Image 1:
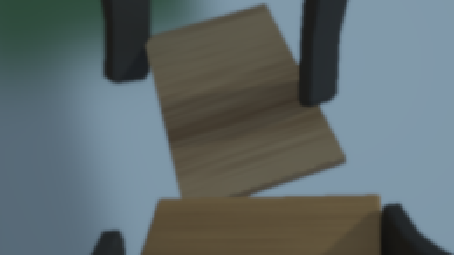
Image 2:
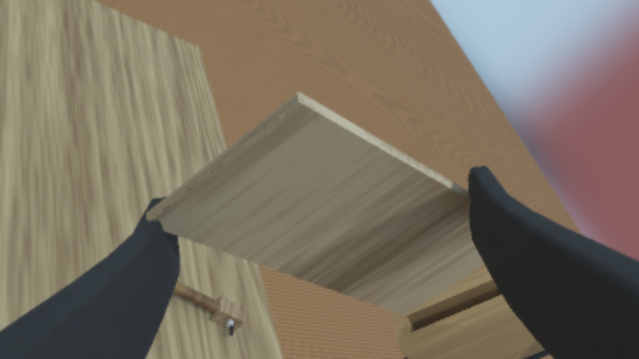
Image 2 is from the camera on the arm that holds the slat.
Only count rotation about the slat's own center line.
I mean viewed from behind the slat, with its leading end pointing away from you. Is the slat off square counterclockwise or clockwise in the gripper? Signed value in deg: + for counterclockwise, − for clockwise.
7

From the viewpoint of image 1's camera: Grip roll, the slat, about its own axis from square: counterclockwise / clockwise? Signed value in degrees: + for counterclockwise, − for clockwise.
-7

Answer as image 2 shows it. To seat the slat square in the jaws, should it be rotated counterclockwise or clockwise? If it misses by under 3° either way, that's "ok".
clockwise
